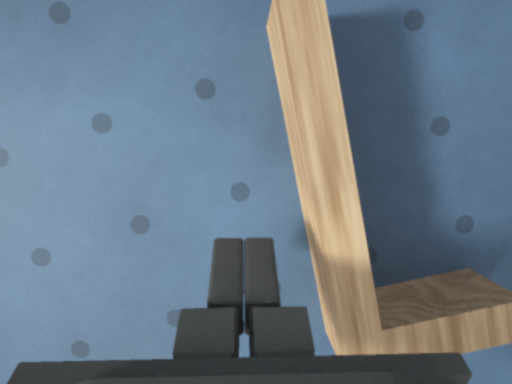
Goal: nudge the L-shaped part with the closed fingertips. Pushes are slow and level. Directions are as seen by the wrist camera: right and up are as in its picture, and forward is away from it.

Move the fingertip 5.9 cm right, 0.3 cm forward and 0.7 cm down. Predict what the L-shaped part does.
It slides, and turns counterclockwise by about 20° (seen from above).

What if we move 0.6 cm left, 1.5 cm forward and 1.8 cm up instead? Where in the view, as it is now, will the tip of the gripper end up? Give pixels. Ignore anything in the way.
(230, 200)
